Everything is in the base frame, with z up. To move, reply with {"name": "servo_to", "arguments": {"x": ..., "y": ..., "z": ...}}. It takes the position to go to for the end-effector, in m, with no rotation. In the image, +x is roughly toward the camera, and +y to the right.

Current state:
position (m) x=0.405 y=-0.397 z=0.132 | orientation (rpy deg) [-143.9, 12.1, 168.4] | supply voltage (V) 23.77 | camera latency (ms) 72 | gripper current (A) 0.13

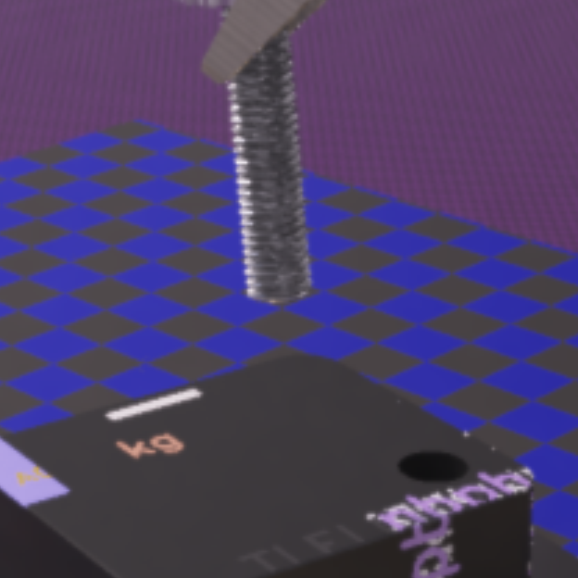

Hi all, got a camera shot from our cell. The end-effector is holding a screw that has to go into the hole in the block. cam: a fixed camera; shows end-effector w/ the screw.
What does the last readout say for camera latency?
72 ms

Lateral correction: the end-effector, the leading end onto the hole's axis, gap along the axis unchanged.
{"name": "servo_to", "arguments": {"x": 0.399, "y": -0.373, "z": 0.132}}

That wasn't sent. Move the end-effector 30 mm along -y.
{"name": "servo_to", "arguments": {"x": 0.405, "y": -0.427, "z": 0.132}}
